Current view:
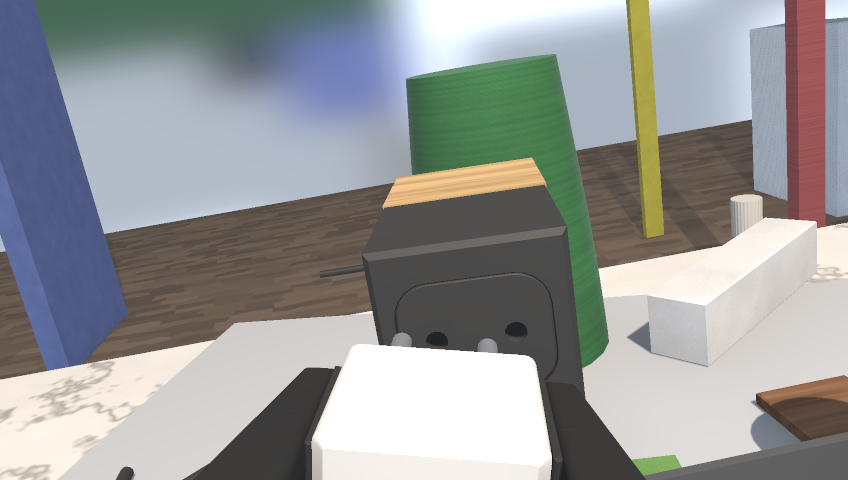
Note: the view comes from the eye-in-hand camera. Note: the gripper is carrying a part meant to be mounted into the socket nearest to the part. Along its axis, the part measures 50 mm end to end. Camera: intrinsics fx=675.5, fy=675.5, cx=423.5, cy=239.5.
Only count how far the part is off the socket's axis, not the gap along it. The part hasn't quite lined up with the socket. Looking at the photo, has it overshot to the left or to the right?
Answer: It has overshot to the left.
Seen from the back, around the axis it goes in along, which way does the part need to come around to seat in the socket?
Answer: Counterclockwise
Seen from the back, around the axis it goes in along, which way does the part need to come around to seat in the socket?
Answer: Counterclockwise
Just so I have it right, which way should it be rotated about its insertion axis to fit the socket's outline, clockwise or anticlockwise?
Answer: Anticlockwise
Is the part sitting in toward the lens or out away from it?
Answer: in
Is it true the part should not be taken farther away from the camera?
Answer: No
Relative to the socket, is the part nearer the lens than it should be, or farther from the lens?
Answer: Nearer
